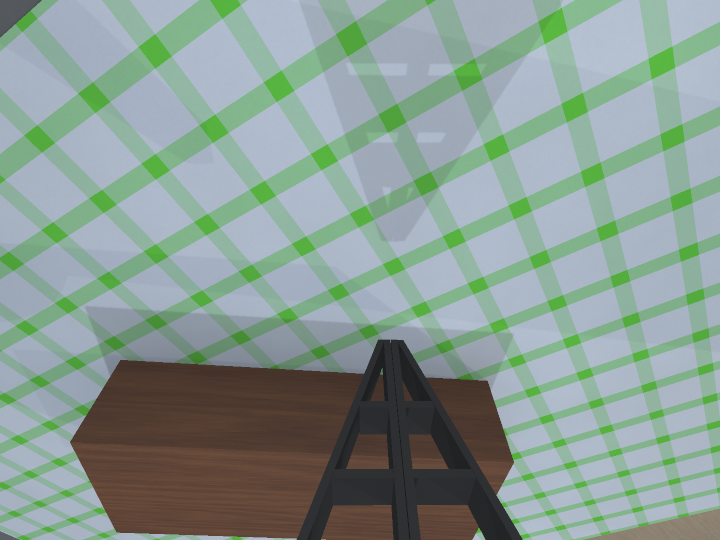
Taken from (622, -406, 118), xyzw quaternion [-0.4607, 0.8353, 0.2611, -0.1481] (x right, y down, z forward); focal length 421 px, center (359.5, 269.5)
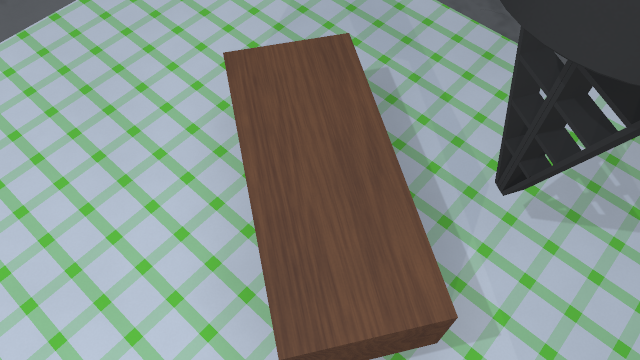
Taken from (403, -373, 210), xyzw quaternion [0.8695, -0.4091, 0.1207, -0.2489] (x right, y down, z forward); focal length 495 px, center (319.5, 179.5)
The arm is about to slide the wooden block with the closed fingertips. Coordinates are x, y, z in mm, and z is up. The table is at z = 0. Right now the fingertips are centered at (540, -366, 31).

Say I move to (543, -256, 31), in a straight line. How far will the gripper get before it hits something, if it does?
About 67 mm

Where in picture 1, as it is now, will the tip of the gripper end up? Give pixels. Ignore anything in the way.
(127, 461)

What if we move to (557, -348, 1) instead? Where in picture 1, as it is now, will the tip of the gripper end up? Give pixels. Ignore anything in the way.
(315, 280)

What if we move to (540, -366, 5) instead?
(384, 297)

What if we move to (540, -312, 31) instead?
(246, 414)
